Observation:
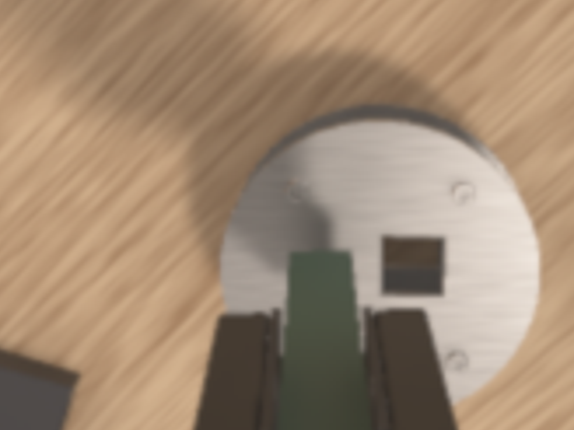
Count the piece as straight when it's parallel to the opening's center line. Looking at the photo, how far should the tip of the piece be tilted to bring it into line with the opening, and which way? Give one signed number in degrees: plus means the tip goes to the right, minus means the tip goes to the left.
3.3°
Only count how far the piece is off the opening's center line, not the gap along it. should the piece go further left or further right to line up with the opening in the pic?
further right
